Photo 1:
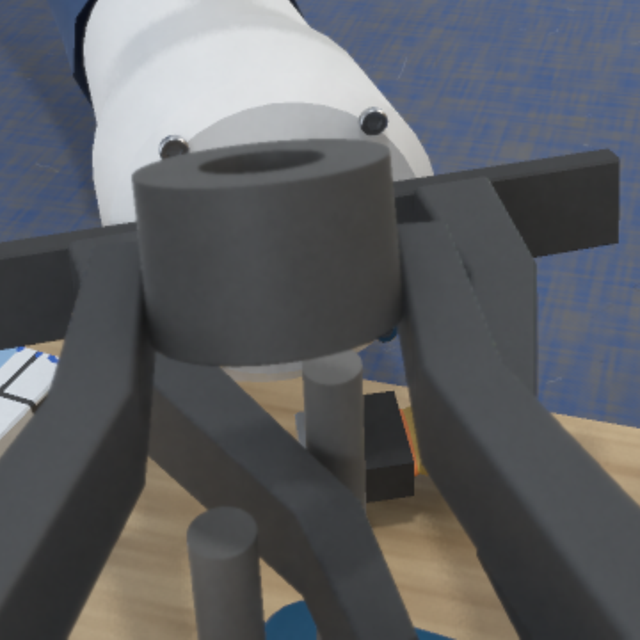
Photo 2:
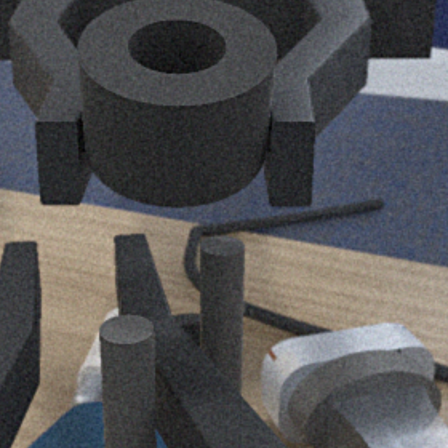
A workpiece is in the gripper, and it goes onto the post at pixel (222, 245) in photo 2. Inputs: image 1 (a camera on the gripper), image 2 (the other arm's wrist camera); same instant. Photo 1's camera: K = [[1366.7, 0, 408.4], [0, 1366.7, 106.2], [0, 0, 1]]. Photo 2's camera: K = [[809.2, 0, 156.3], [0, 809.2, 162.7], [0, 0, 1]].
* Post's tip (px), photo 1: (221, 532)
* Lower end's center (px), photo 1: (278, 325)
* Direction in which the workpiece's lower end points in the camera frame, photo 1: [0.08, 0.99, 0.13]
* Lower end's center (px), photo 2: (175, 146)
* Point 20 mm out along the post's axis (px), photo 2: (223, 128)
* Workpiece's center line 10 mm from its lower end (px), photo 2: (176, 90)
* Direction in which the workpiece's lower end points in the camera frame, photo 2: [0.00, 0.75, 0.66]
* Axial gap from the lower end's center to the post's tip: 20 mm
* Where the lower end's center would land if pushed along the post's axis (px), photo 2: (176, 268)
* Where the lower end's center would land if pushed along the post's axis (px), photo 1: (287, 470)
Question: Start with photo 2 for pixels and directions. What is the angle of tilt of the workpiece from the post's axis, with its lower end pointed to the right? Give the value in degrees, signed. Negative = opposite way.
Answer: -2
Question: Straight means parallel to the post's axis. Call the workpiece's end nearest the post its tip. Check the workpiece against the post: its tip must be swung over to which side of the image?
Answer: Right
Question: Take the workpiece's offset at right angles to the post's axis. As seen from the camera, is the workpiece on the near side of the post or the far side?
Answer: near
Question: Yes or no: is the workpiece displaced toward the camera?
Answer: Yes
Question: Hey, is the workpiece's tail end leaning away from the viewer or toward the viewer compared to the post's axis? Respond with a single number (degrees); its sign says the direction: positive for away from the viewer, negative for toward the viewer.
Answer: -21
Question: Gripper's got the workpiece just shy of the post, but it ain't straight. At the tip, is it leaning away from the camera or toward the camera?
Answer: Away
